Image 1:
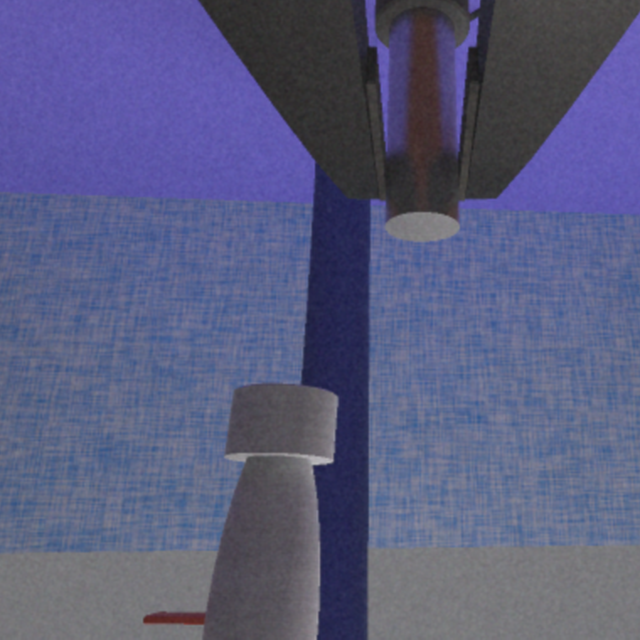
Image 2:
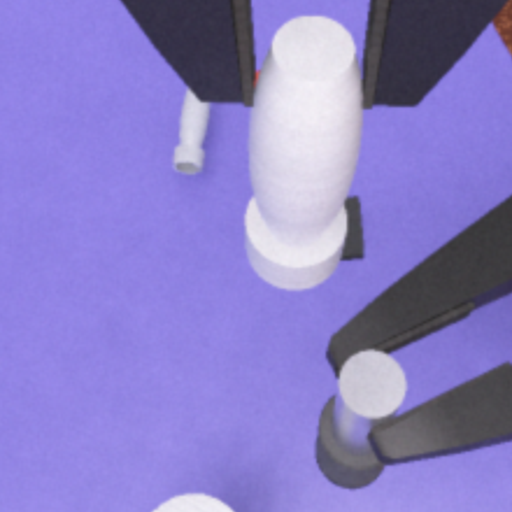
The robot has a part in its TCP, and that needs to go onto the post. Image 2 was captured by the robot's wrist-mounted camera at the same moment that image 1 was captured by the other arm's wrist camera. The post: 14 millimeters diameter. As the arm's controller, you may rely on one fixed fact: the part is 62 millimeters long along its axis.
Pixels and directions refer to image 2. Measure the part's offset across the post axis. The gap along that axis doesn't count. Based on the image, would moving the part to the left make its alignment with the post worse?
Yes
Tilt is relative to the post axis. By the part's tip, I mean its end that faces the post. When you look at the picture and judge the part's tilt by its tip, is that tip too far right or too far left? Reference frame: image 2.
The tip is too far left.
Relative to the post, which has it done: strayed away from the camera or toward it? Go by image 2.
away
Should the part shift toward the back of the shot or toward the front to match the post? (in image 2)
Toward the front
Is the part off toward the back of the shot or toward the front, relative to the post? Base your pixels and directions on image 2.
Toward the back
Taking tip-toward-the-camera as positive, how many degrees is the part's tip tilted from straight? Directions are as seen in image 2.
3 degrees
